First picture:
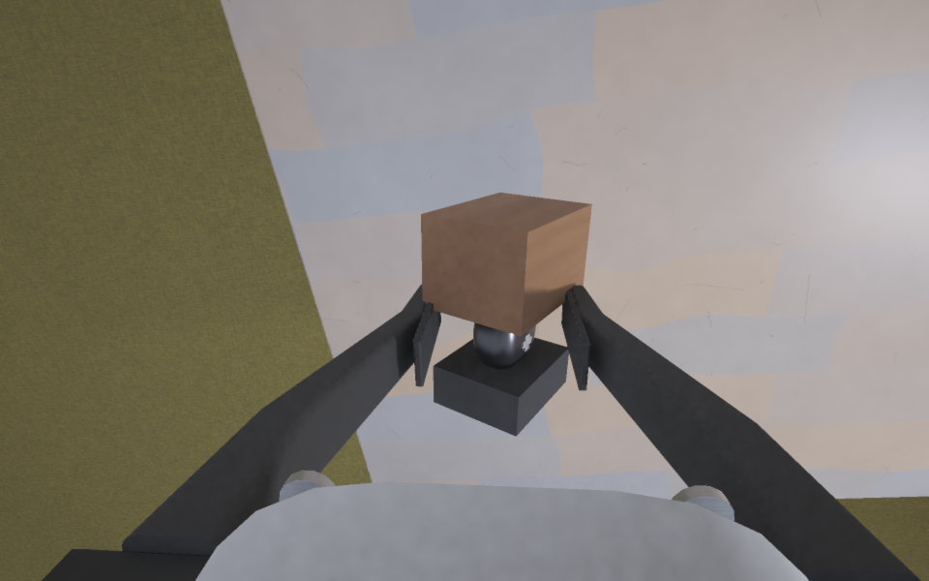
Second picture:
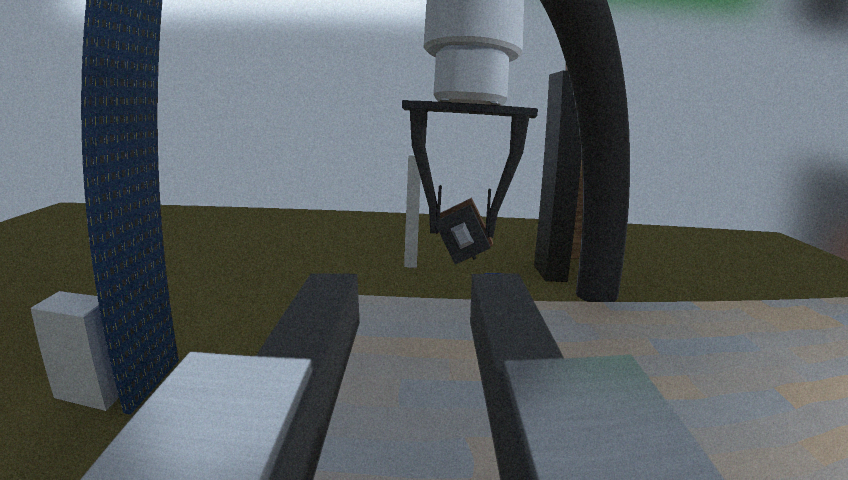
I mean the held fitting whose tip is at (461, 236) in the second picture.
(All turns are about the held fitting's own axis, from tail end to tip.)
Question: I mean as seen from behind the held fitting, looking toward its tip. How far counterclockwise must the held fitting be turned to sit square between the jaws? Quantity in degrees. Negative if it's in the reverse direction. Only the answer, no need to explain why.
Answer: 30
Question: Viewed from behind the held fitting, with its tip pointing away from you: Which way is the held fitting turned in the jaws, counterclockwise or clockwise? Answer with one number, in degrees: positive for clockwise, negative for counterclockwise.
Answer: 30
